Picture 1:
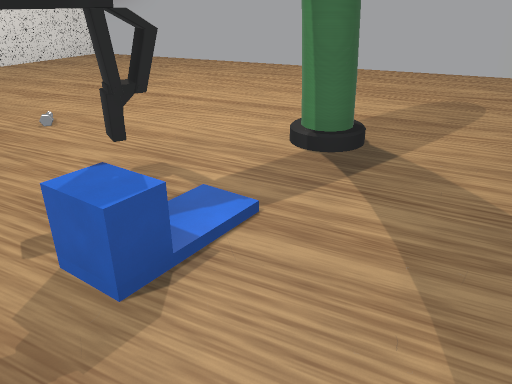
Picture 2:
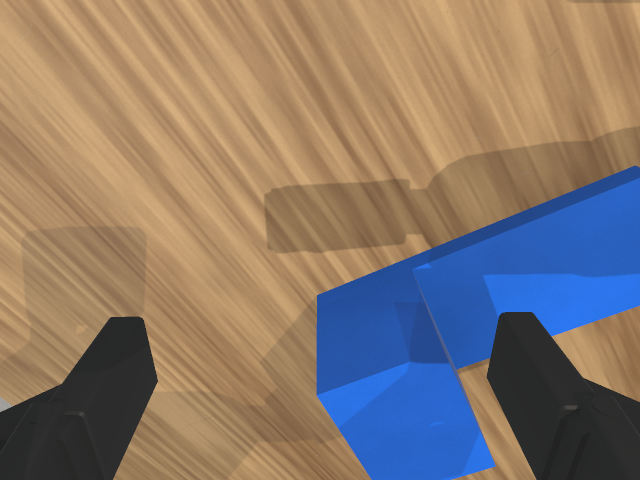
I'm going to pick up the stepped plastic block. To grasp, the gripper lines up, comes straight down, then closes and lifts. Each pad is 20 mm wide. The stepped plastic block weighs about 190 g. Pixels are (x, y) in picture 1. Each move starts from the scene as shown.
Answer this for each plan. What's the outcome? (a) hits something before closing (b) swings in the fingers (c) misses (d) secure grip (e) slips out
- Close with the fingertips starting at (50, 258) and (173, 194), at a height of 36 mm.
d
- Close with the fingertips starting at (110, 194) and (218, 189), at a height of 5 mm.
a
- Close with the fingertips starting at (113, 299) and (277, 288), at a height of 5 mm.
a
